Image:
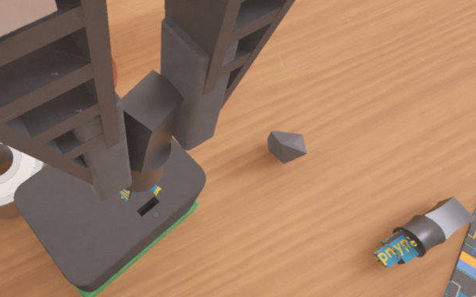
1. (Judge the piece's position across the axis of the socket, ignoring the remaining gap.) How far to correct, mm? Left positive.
-6.9 mm
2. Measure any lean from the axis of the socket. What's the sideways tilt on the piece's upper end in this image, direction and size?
Right, 4°
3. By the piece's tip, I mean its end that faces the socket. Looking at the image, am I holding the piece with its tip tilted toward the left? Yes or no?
Yes
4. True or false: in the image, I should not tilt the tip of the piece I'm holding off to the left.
True
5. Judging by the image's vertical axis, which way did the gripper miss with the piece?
Down
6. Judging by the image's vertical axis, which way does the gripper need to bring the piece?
Up
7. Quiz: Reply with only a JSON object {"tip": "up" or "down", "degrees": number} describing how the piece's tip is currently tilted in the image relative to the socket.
{"tip": "down", "degrees": 6}
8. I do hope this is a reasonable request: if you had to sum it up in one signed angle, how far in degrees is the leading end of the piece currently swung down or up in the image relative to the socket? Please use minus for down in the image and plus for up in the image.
-6°
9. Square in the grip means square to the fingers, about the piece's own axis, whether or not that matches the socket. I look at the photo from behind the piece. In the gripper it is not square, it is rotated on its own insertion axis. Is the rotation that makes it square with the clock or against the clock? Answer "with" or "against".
with
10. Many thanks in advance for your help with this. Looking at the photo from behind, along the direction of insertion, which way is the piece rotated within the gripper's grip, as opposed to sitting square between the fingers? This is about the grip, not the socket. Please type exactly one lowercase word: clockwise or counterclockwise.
counterclockwise
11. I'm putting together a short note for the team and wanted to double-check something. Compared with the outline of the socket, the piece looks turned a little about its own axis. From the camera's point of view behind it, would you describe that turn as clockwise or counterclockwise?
Counterclockwise
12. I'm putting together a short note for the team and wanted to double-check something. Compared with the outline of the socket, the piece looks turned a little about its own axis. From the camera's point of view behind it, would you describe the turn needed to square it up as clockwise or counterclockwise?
Clockwise
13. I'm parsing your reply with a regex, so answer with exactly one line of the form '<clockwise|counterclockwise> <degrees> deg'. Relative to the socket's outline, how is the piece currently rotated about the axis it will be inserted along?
counterclockwise 11 deg
